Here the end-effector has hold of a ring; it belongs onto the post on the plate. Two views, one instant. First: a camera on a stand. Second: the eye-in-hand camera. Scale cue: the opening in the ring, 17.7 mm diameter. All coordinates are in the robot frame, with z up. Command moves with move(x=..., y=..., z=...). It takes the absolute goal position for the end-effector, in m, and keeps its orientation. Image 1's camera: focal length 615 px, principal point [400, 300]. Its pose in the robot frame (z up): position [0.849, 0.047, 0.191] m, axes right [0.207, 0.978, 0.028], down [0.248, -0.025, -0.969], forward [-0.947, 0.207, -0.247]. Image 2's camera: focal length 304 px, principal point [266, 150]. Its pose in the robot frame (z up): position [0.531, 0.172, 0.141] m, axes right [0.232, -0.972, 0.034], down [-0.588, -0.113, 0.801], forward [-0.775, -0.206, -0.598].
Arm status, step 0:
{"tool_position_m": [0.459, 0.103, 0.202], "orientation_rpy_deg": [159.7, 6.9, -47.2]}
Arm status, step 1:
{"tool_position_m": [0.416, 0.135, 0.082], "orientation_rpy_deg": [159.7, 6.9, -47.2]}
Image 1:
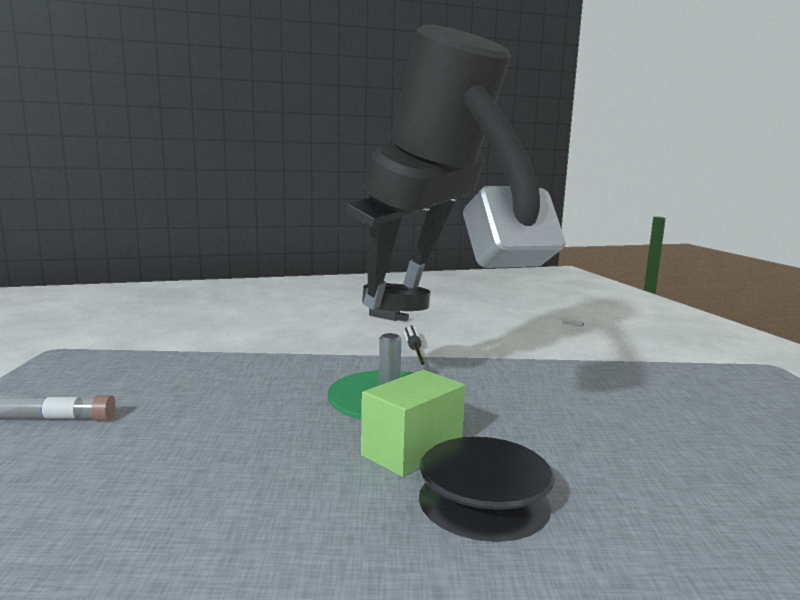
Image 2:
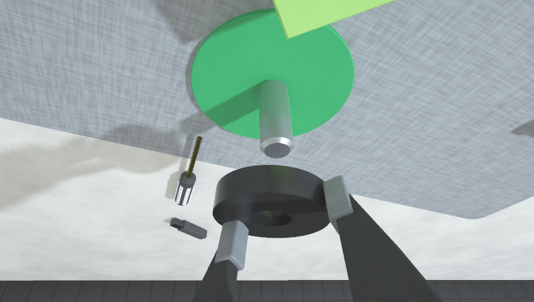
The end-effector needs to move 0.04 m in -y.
move(x=0.416, y=0.095, z=0.082)
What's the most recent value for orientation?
[159.7, 6.9, -47.2]
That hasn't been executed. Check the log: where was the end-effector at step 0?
[0.459, 0.103, 0.202]
